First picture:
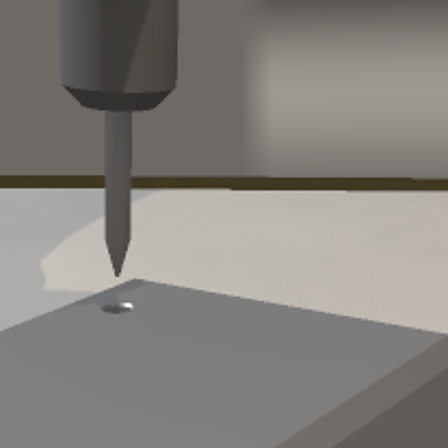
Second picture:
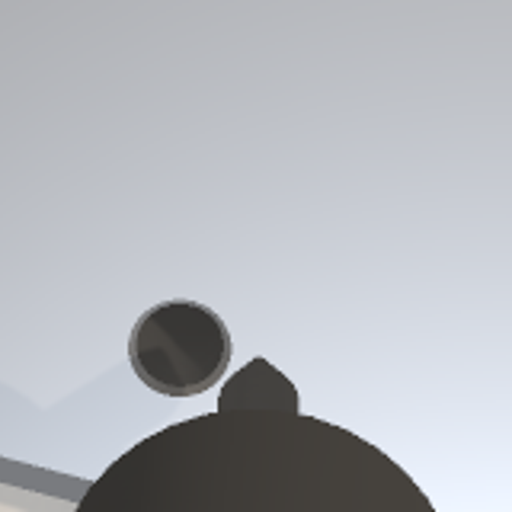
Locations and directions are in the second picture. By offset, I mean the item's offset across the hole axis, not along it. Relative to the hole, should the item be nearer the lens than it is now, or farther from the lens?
Farther

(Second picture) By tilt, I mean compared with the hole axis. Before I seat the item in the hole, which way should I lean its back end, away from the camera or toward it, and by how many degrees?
Away from the camera, by 4 degrees.

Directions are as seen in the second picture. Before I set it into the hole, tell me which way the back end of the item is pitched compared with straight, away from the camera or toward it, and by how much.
Toward the camera by 4°

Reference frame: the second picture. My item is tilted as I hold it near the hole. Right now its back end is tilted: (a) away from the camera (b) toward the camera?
b

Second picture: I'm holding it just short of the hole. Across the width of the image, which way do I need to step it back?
To the left.

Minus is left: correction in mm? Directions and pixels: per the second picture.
-2.7 mm
